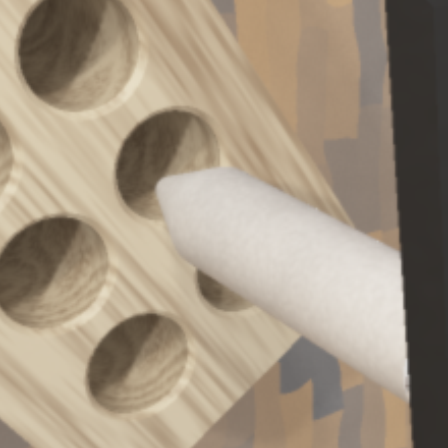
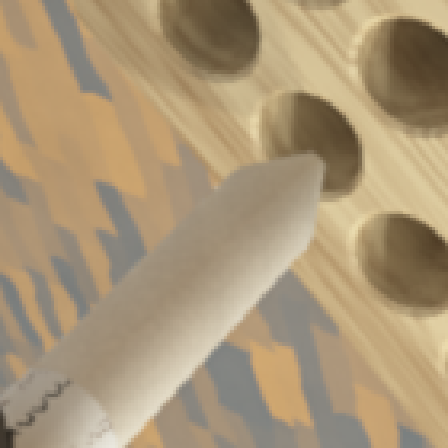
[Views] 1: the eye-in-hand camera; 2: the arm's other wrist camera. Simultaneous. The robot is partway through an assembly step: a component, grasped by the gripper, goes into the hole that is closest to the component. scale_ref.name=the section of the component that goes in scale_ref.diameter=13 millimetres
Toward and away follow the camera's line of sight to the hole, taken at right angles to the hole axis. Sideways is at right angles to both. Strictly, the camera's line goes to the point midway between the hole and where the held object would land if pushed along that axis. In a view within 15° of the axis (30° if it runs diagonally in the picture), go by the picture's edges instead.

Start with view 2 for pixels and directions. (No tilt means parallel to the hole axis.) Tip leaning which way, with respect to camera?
Toward the camera.
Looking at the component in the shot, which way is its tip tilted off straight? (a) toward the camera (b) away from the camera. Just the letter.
a
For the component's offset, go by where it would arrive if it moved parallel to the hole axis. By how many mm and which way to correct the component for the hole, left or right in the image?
2.2 mm left
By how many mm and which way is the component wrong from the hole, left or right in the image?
2.2 mm right
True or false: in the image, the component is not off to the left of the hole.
True
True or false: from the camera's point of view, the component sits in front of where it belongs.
True
